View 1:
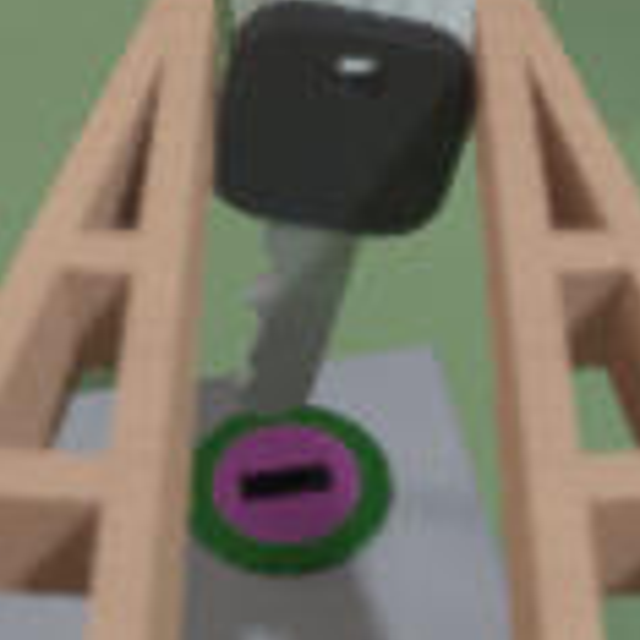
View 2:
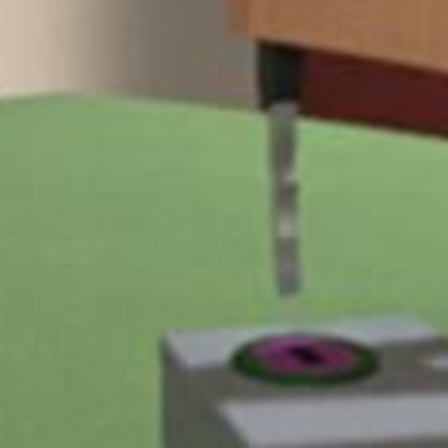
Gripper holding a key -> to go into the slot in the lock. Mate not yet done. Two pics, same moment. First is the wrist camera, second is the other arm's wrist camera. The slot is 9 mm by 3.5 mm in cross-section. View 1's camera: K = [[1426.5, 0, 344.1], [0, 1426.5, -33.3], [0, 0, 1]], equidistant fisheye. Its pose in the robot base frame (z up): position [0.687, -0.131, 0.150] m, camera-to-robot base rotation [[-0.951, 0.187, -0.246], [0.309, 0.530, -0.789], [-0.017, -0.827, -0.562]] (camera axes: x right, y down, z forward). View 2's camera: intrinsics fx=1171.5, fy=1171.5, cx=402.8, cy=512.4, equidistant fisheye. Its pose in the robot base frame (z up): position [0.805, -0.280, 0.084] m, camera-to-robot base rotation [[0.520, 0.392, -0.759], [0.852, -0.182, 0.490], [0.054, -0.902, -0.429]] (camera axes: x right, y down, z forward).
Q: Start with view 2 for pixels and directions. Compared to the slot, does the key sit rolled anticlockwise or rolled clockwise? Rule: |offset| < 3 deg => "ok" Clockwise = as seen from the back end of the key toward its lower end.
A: clockwise

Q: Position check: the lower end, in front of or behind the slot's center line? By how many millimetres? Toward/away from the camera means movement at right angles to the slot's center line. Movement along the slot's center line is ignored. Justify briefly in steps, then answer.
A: View 2: lower end at (288, 295), slot at (305, 355)
View 1: lower end at (260, 403), slot at (286, 482)
Let g be the gap along the axis, d the offset away from view 2's camera, and s the offset to the right in view 2
s ≈ -2.4 mm
In view 2 it looks 7.8 mm out along the axis: 0.95 g + 0.31 d = 7.8
In view 1 it looks -1.8 mm across the axis (right is positive): 0.97 d - 0.25 s = -1.8
Solving: g = 9.0 mm, d = -2.5 mm
Answer: in front, 2.5 mm

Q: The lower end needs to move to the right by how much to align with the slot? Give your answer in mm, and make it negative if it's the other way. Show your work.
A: Lower end at (288, 295), slot at (305, 355)
Gap along the axis ≈ 9.0 mm
Pushed straight in, it lands at (287, 360)
Its miss has a component of 17.6 px to the left
Scale that way ≈ 7.39 px/mm
Offset = 17.6 / 7.39 = 2.4 mm
Answer: +2.4

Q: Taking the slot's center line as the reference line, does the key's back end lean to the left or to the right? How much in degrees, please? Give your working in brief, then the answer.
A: Lower end at (288, 295)
30 mm back along its center line: (279, 70)
If it were straight, that would be at (295, 67)
The difference has a component of 16.8 px to the left
At about 7.8 px/mm, that's 16.8 / 7.8 = 2.2 mm
Its back end leans asin(2.2 / 30) = 4° that way, so its lower end points to the right
Answer: left, 4 deg

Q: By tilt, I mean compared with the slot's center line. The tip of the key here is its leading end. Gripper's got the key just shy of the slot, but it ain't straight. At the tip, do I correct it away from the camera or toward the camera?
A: Away

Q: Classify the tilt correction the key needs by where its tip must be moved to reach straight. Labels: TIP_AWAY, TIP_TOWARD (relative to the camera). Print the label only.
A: TIP_AWAY

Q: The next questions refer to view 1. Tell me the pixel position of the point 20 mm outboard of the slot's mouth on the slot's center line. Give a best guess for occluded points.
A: (275, 350)

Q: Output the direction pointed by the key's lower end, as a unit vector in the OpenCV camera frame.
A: [-0.22, 0.83, 0.52]

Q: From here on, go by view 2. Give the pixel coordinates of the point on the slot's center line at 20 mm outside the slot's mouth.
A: (309, 210)

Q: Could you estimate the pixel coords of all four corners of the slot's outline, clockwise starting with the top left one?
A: (282, 346), (306, 344), (328, 363), (303, 366)

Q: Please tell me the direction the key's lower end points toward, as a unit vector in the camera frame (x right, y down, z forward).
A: [0.04, 0.97, 0.22]

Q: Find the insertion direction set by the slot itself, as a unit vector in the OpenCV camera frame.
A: [-0.05, 0.90, 0.43]

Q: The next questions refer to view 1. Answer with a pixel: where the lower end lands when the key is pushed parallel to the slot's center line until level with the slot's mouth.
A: (266, 459)
